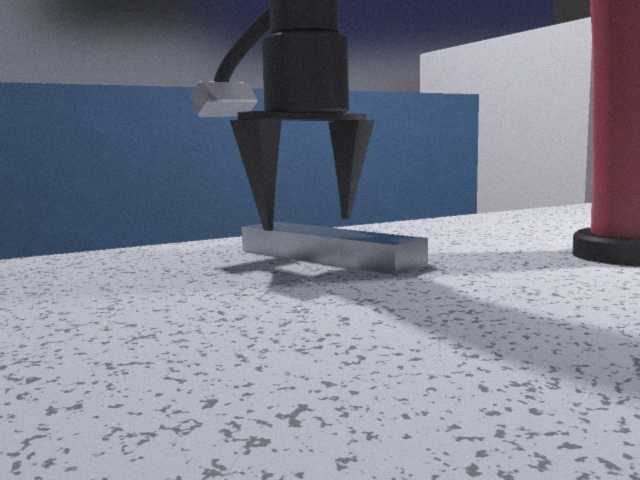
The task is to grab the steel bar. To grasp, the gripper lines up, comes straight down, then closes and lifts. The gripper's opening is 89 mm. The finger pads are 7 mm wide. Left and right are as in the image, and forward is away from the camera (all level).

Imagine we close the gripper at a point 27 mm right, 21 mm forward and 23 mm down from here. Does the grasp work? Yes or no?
Yes
